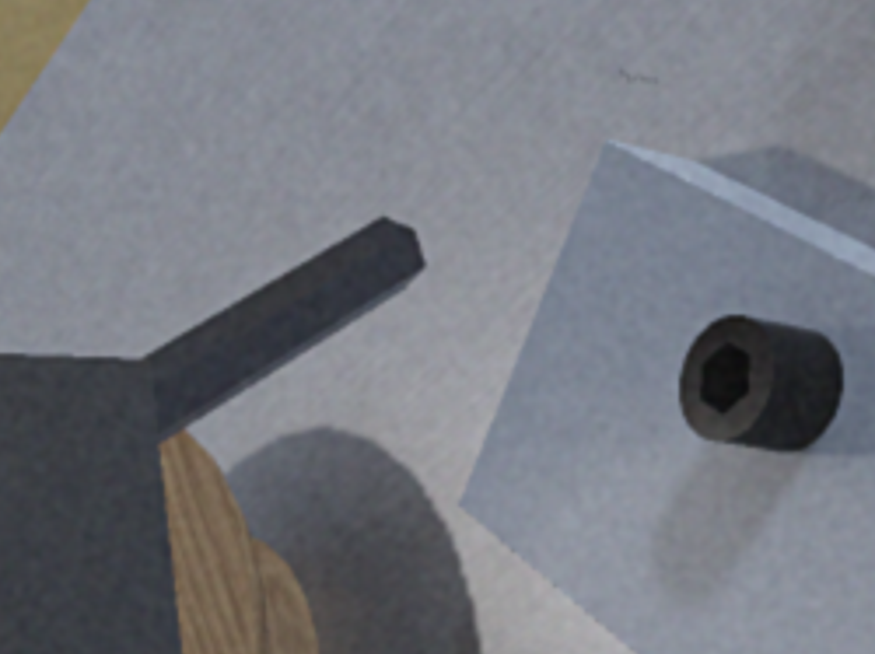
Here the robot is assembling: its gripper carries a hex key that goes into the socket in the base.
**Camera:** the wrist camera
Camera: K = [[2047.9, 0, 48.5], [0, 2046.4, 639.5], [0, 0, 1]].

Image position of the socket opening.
(725, 378)
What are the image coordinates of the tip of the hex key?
(396, 250)
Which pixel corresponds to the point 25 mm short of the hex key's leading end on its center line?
(200, 370)
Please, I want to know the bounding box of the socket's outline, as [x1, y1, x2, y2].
[700, 342, 750, 413]
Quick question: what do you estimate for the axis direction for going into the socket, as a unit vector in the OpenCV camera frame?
[0.89, 0.08, 0.45]
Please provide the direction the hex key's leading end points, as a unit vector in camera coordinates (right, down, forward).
[0.67, -0.46, 0.59]
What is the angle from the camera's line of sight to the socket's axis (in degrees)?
46.4°
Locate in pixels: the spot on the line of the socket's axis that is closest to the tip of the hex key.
(376, 312)
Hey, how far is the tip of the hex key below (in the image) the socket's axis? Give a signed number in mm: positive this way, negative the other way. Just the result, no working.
-5
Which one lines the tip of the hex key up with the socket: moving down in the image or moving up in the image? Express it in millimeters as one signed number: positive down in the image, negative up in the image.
+5
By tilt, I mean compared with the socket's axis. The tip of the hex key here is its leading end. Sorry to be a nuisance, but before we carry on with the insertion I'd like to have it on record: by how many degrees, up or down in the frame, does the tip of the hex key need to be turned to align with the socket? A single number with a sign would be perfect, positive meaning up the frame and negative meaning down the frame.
-26.7°
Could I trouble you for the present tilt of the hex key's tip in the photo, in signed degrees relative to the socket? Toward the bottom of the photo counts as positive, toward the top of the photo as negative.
-26.7°
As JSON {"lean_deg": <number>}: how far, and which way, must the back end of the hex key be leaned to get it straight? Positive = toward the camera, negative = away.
{"lean_deg": -23.4}
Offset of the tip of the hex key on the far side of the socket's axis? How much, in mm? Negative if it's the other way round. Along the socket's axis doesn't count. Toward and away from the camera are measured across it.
-1
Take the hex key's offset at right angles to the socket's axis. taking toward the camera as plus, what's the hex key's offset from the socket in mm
+1 mm
